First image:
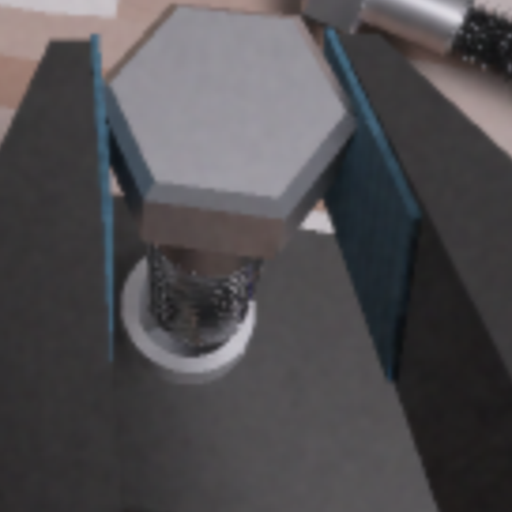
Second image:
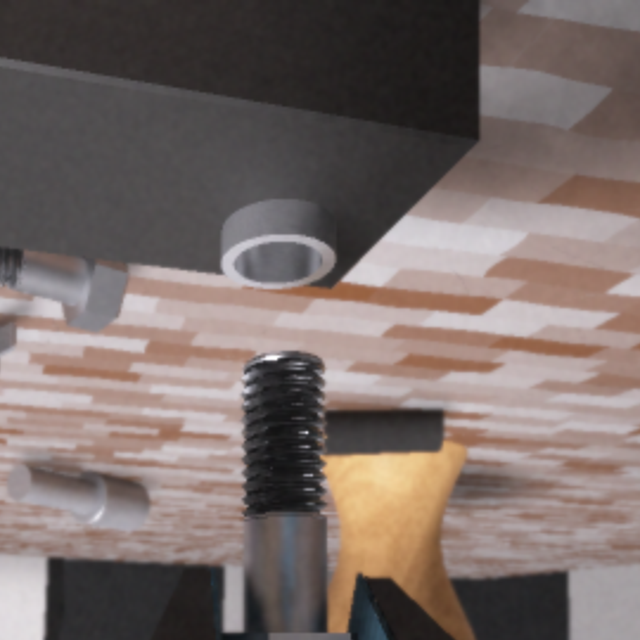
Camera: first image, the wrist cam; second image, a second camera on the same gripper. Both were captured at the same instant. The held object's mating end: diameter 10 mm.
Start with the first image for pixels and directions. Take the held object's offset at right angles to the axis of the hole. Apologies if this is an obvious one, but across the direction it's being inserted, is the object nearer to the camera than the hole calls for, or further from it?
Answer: nearer

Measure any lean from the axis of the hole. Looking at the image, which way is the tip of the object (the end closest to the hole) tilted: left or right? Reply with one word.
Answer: right

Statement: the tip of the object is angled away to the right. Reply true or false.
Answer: true

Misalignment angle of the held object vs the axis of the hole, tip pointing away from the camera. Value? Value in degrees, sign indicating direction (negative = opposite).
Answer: 1

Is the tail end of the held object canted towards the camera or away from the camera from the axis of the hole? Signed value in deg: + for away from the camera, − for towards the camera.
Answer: -1
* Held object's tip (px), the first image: (198, 297)
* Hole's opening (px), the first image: (187, 306)
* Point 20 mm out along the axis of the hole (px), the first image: (202, 234)
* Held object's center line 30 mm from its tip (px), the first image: (217, 160)
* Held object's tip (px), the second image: (282, 365)
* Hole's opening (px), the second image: (277, 263)
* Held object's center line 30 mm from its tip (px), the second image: (285, 618)
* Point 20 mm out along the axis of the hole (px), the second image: (273, 420)
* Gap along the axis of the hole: 14.5 mm
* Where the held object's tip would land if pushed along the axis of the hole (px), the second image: (285, 246)
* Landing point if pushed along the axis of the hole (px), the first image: (187, 345)
